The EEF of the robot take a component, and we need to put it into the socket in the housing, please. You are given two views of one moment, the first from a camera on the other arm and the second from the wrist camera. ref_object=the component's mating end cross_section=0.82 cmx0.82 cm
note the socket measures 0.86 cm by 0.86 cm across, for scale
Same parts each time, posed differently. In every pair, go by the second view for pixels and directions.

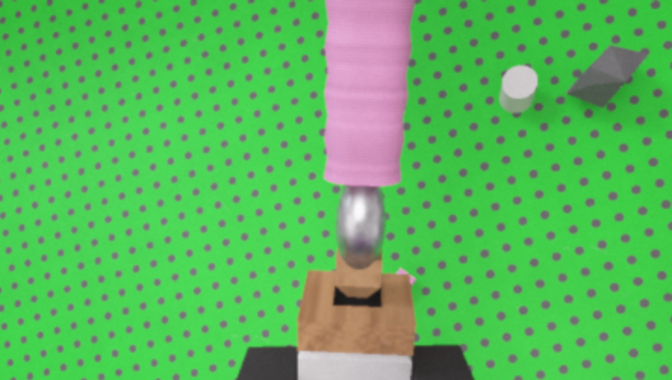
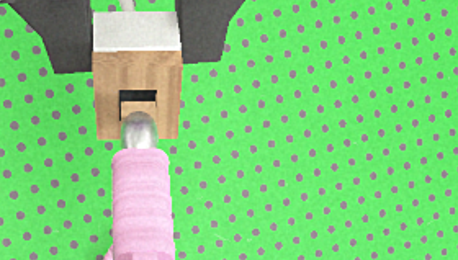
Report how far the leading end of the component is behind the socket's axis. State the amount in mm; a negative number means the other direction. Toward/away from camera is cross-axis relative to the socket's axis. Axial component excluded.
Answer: 0.0
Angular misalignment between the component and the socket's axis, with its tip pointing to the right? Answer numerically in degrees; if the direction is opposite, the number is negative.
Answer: 0
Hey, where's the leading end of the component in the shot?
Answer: [137, 107]
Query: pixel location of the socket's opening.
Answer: [137, 105]

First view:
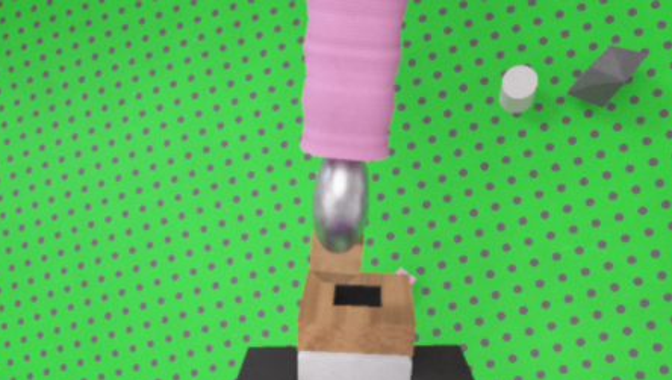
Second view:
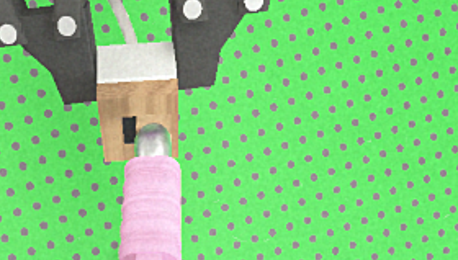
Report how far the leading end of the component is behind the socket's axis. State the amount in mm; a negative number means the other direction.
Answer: -9.0
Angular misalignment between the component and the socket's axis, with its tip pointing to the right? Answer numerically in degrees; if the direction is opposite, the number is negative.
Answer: 3
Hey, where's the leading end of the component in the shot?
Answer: [154, 120]
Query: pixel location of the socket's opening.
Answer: [139, 130]

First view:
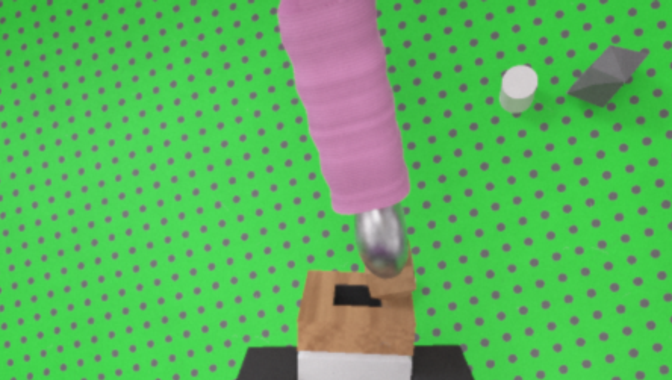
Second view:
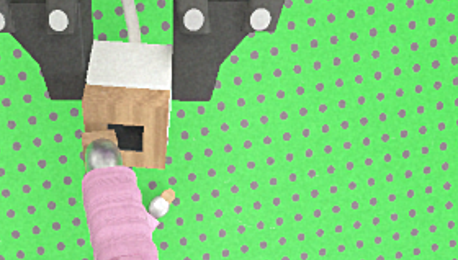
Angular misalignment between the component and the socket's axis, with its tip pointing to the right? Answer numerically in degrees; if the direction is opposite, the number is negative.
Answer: -13
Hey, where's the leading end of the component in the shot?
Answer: [96, 138]
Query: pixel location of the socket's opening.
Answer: [125, 138]

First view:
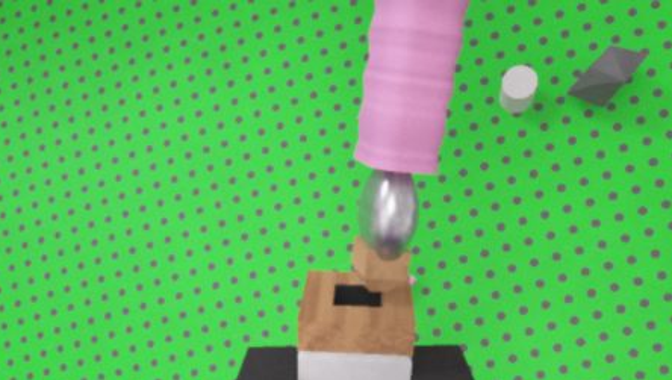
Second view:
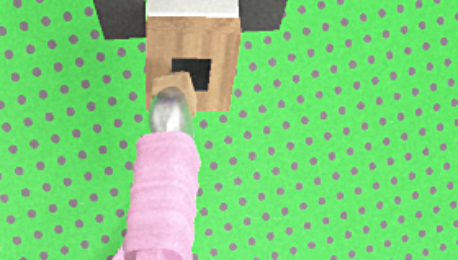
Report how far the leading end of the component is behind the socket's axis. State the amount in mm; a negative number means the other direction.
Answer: -1.0
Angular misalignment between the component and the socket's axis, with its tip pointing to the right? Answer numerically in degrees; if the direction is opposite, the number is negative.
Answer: 6
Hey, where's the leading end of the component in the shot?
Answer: [176, 78]
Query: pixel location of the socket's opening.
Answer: [190, 75]
